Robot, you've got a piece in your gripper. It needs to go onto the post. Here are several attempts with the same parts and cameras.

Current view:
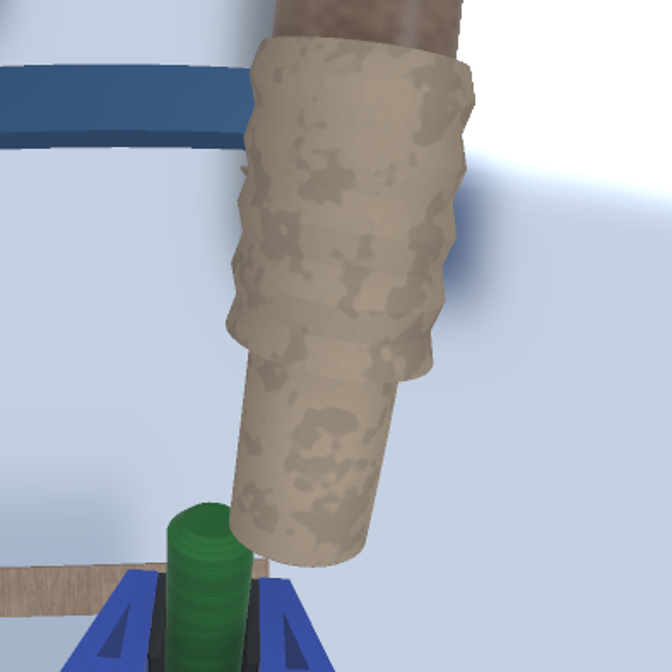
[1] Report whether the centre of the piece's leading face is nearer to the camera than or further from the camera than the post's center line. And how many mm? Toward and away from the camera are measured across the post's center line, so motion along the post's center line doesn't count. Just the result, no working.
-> 7.2 mm nearer
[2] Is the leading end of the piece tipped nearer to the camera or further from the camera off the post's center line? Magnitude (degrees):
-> 9° nearer
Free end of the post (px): (212, 519)
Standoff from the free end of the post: 5.6 mm

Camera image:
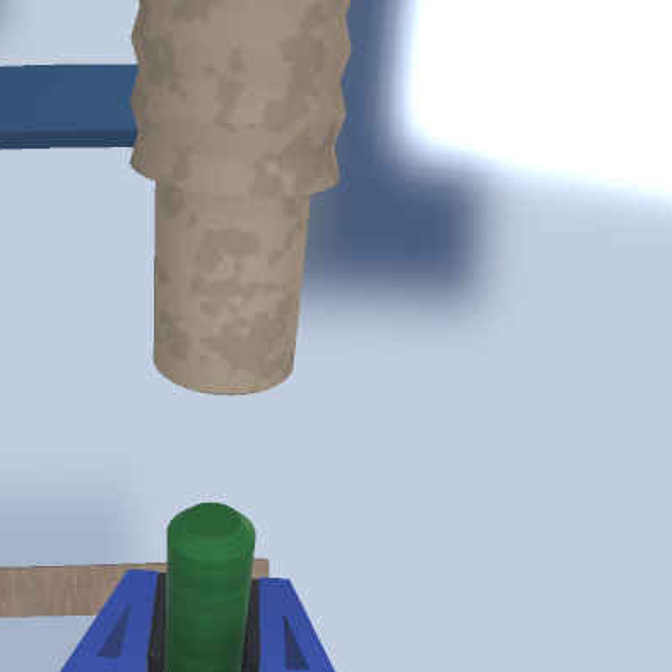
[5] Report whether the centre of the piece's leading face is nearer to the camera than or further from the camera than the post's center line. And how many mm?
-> 1.6 mm further
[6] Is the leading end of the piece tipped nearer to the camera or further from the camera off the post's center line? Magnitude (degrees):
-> 0°
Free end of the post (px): (212, 519)
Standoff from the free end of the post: 20.3 mm

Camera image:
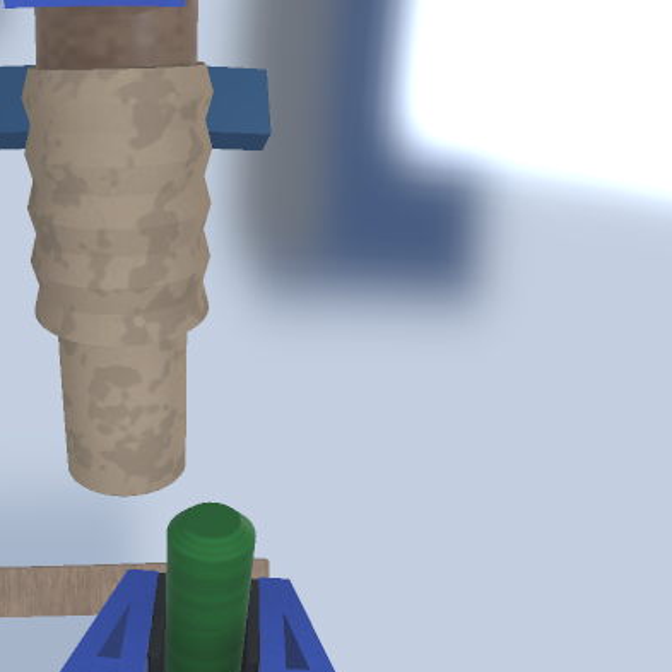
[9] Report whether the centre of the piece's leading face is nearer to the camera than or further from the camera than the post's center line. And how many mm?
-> 8.7 mm further
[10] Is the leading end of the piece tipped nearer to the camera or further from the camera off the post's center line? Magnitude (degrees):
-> 3° nearer
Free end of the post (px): (212, 519)
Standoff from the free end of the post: 1.8 mm

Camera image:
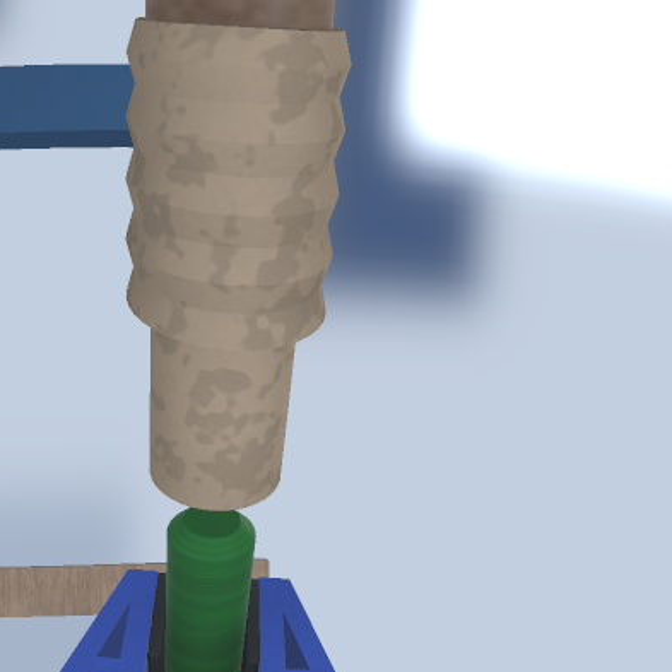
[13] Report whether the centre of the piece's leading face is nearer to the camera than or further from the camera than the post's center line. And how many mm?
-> 0.0 mm
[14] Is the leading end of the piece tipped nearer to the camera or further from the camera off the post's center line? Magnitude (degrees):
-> 0°
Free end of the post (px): (212, 519)
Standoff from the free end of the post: 7.0 mm
